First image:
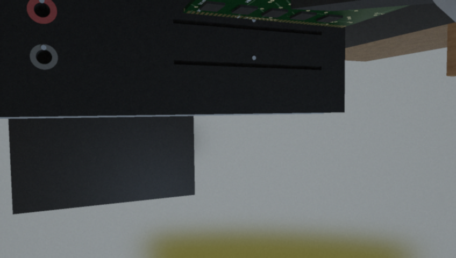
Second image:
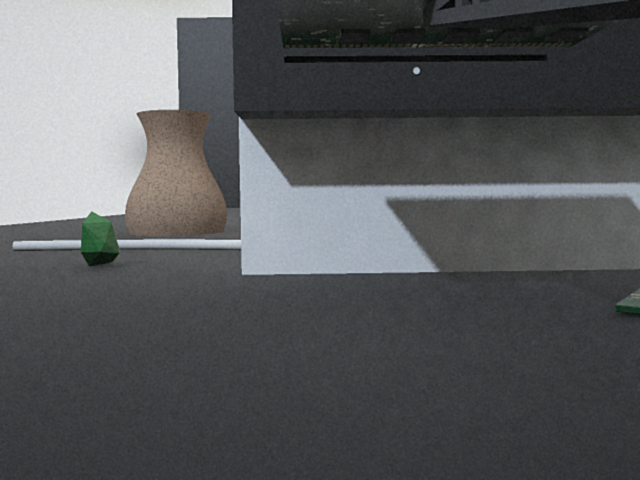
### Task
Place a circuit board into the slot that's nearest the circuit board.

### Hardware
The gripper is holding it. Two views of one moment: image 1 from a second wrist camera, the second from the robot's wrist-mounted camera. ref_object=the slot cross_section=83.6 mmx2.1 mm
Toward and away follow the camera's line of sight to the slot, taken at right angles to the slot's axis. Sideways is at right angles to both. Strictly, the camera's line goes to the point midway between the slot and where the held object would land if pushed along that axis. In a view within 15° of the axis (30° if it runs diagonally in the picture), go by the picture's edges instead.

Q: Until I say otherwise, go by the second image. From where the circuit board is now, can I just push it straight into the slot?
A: Yes. It's lined up and straight, so push it straight in.
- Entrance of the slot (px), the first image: (253, 27)
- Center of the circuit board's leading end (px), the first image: (269, 19)
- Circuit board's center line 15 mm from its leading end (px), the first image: (286, 10)
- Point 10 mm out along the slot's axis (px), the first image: (262, 23)
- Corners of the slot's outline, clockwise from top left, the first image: (176, 18), (319, 31), (319, 35), (176, 23)
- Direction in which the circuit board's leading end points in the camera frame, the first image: [-0.37, -0.05, 0.93]
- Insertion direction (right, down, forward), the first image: [-0.37, -0.05, 0.93]
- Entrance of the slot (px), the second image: (416, 58)
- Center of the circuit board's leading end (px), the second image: (428, 44)
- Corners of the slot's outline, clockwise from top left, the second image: (288, 56), (542, 54), (542, 61), (288, 62)
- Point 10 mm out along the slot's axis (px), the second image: (422, 51)
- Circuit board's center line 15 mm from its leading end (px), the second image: (439, 30)
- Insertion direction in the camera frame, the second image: [-0.02, -0.06, 1.00]
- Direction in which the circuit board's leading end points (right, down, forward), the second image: [-0.02, -0.06, 1.00]
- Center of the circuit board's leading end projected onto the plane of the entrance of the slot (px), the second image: (417, 58)
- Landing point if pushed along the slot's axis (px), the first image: (253, 27)
